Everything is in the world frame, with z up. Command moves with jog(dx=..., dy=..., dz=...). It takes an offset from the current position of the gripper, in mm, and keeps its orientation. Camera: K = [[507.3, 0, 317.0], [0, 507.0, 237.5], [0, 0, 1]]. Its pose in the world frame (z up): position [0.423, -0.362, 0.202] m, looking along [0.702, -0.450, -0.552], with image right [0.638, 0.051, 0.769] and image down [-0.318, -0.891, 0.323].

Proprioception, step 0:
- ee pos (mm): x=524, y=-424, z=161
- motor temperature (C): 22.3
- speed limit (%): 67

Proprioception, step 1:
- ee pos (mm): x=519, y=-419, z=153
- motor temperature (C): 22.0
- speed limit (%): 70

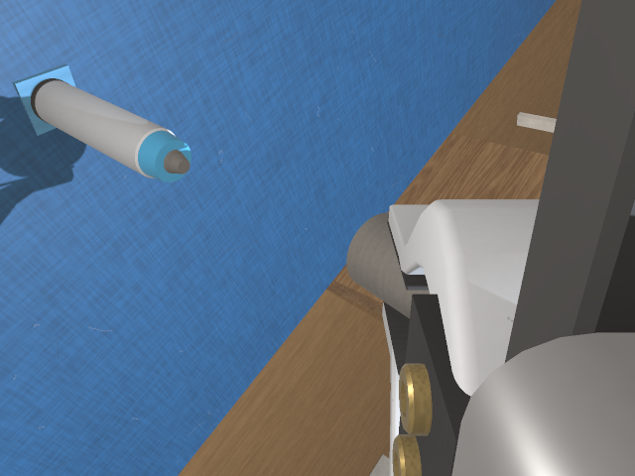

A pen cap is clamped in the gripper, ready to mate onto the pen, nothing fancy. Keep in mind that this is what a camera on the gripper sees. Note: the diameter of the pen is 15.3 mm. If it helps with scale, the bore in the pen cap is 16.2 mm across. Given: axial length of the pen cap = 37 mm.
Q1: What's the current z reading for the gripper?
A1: 153 mm
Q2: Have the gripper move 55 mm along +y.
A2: jog(dx=0, dy=55, dz=0)
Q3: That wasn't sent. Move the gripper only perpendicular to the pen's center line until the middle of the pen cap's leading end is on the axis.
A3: jog(dx=-5, dy=-1, dz=0)
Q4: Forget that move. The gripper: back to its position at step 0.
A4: jog(dx=5, dy=-5, dz=8)
